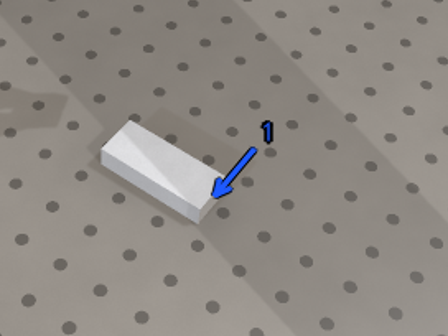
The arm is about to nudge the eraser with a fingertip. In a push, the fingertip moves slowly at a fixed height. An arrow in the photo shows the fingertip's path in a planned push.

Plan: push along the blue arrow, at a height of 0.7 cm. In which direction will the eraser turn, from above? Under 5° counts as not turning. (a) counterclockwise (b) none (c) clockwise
c
